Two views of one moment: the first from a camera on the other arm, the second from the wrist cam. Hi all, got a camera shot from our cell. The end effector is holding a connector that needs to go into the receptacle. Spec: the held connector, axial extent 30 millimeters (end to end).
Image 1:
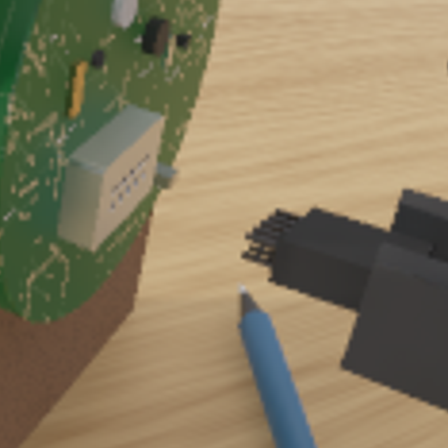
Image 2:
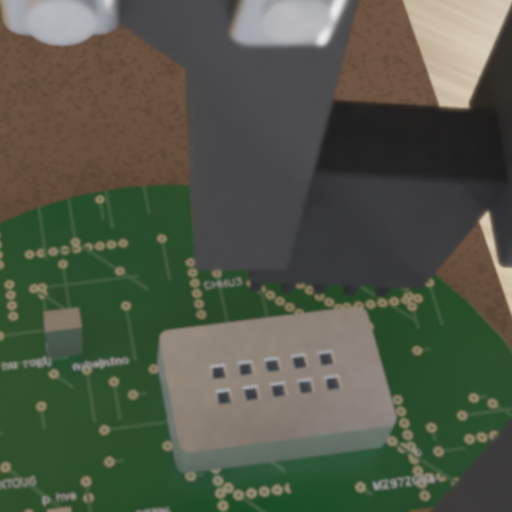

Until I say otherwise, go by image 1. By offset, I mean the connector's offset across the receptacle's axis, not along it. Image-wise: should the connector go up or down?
Up
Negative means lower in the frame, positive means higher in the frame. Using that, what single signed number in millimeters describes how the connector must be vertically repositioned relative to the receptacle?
+1 mm
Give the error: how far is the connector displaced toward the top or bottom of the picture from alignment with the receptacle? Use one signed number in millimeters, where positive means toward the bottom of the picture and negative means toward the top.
+1 mm
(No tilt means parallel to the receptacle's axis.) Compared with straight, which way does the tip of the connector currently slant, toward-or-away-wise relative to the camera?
Away from the camera
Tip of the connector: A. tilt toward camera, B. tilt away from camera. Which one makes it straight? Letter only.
A
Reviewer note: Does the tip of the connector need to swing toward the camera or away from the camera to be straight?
The tip needs to swing 8° toward the camera.
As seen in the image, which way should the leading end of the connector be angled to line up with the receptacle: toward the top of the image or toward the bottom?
top
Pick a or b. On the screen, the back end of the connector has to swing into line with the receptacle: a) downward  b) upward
a
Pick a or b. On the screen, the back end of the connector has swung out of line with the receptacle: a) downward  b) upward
b
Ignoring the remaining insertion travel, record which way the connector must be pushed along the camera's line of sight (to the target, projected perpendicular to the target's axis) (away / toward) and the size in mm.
Away, 1 mm
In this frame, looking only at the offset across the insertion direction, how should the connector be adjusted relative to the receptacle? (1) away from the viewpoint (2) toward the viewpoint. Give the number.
1
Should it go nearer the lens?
No
